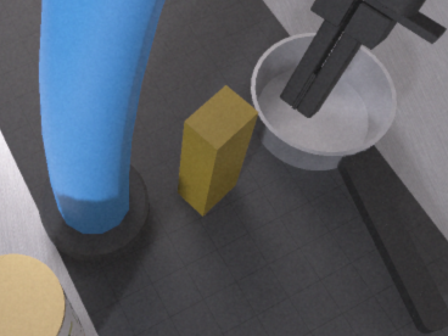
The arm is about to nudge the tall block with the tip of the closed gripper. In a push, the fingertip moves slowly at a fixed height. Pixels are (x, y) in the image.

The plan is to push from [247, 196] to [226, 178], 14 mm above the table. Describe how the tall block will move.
It slides, and turns counterclockwise by about 35° (seen from above).
